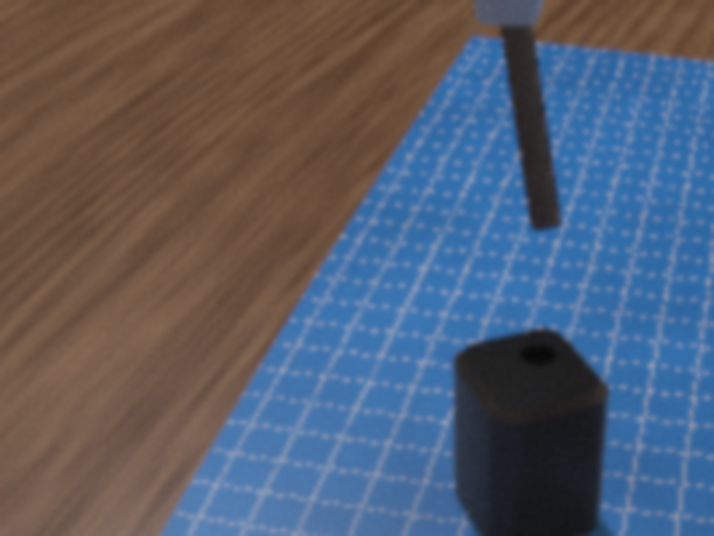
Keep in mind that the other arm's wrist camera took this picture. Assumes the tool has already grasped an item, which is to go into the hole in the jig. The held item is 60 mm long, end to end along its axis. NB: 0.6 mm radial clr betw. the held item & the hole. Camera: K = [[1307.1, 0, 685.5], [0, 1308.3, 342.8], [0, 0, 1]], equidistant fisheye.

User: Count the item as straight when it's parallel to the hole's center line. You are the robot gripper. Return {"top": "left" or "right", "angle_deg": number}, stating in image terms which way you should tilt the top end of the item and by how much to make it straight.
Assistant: {"top": "right", "angle_deg": 11.3}

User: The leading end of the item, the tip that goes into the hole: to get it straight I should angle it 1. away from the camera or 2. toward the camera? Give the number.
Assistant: 1
